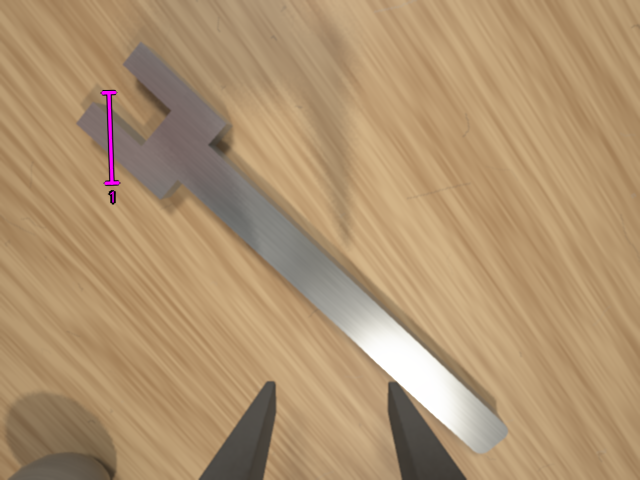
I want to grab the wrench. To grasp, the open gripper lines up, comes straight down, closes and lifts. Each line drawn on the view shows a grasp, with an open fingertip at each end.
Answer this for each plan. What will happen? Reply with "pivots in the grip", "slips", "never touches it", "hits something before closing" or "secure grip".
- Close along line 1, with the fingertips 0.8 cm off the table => pivots in the grip
